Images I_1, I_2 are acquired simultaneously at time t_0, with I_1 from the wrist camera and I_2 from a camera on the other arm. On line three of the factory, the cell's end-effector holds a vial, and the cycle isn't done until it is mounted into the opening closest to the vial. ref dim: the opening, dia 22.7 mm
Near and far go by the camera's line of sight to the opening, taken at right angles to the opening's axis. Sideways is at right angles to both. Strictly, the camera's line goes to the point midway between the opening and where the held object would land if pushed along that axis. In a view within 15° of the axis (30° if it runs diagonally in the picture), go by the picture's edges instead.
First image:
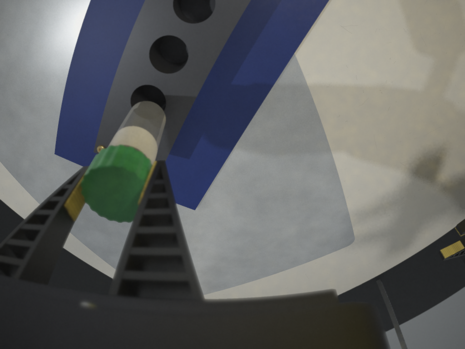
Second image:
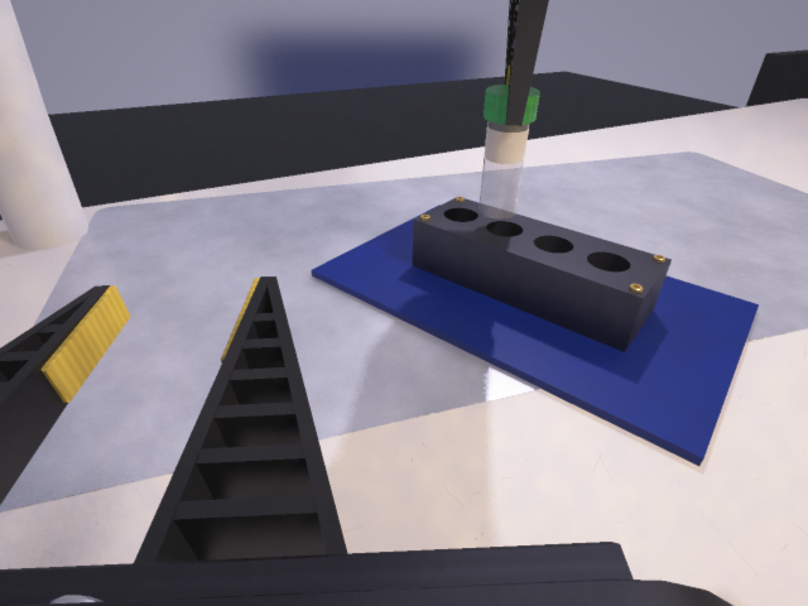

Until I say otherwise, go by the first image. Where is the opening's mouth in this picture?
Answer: (148, 102)
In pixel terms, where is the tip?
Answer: (147, 118)
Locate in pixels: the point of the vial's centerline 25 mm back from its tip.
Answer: (138, 138)
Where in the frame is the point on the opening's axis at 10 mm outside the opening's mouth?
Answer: (143, 108)
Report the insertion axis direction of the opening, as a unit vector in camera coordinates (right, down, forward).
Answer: [-0.05, -0.59, 0.81]
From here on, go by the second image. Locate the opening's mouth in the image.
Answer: (504, 228)
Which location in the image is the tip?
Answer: (496, 212)
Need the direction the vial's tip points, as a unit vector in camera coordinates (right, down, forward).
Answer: [0.00, 0.80, 0.60]
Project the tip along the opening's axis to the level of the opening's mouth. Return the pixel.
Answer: (494, 228)
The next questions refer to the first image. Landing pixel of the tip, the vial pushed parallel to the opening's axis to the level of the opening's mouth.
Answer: (151, 111)
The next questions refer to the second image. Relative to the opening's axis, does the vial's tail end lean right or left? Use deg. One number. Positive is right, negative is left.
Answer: 0.2
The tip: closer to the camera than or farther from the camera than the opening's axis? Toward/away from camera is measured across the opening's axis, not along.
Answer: Closer
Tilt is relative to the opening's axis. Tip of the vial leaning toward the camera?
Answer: No
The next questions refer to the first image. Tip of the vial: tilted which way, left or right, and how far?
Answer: 2.4° to the left
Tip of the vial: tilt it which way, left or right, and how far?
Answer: 2.4° to the right
